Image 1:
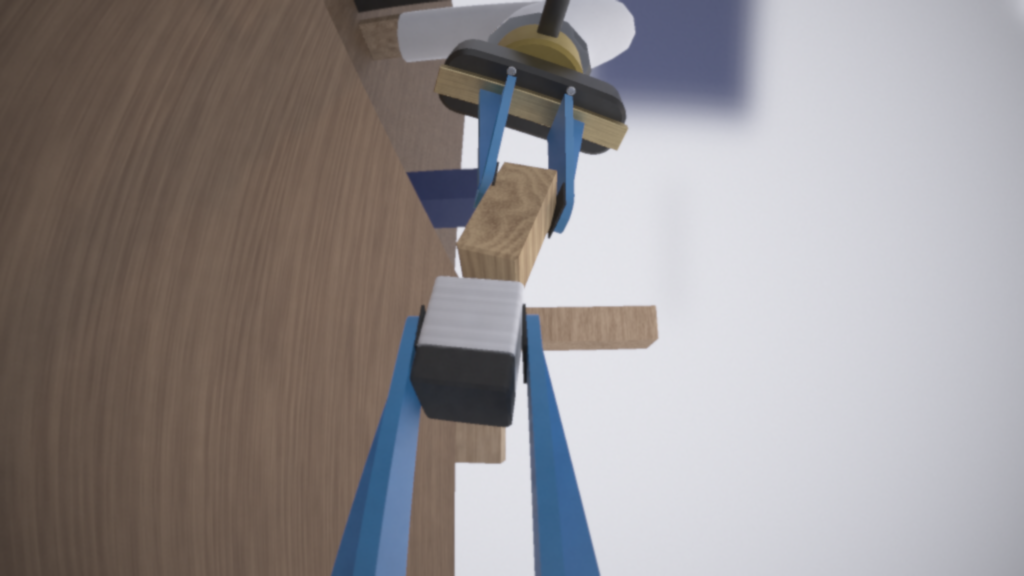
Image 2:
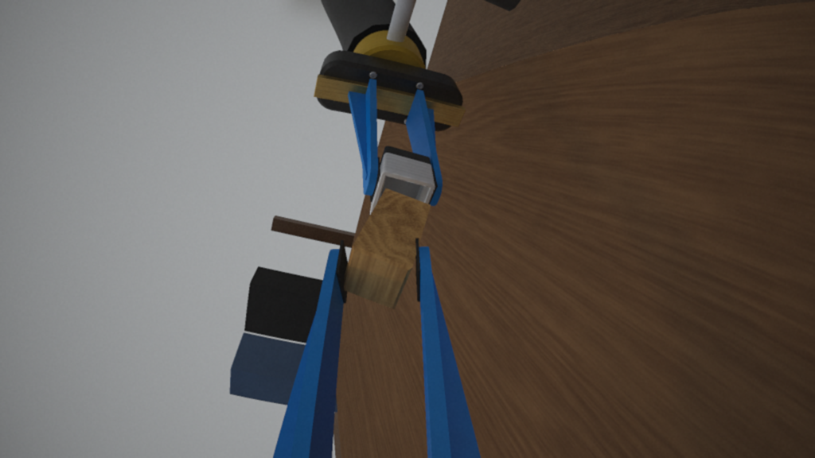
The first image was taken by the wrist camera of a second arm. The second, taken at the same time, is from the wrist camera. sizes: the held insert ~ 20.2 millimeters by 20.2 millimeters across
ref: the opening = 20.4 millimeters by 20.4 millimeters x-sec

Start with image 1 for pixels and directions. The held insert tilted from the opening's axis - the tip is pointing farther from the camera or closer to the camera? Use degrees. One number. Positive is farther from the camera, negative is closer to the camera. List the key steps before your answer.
Tip at (488, 274)
30 mm back along its center line: (517, 213)
If it were straight, that would be at (500, 210)
The difference has a component of 2.1 px closer to the camera
At about 2.06 px/mm, that's 2.1 / 2.06 = 1.0 mm
Its back end leans asin(1.0 / 30) = 2° that way, so its tip points farther from the camera
Answer: 2
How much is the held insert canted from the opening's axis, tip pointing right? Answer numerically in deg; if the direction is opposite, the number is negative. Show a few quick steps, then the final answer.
Tip at (488, 274)
30 mm back along its center line: (517, 213)
If it were straight, that would be at (500, 210)
The difference has a component of 17.0 px right
At about 2.8 px/mm, that's 17.0 / 2.8 = 6.1 mm
Its back end leans asin(6.1 / 30) = 12° that way, so its tip points left
Answer: -12
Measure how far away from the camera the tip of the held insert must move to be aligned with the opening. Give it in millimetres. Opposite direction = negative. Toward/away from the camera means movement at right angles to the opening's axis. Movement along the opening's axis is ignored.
0.0
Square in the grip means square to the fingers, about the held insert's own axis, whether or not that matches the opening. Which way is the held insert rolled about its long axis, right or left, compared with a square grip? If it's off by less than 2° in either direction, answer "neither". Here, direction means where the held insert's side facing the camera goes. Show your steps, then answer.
Across its tip, its midline runs from (461, 268) to (515, 280)
Square in the fingers, that would run from (462, 262) to (514, 286)
So it's rolled about 19° left
Answer: Left
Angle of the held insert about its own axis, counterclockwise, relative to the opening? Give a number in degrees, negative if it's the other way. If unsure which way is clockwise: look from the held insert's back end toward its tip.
-1
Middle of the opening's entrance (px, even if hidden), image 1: (482, 305)
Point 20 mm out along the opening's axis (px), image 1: (491, 256)
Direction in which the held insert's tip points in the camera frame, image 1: [-0.32, 0.74, -0.59]
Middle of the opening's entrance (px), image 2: (401, 201)
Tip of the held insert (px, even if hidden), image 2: (401, 214)
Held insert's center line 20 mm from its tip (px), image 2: (391, 238)
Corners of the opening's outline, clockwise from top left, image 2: (386, 176), (429, 188), (415, 224), (375, 213)
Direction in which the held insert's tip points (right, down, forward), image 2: [0.19, -0.50, 0.85]
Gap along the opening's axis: 12.2 mm
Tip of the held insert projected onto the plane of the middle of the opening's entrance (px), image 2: (401, 201)
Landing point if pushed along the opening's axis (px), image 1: (482, 305)
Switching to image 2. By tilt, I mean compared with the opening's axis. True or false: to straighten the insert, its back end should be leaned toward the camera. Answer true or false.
false
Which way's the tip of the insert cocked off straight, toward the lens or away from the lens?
Away
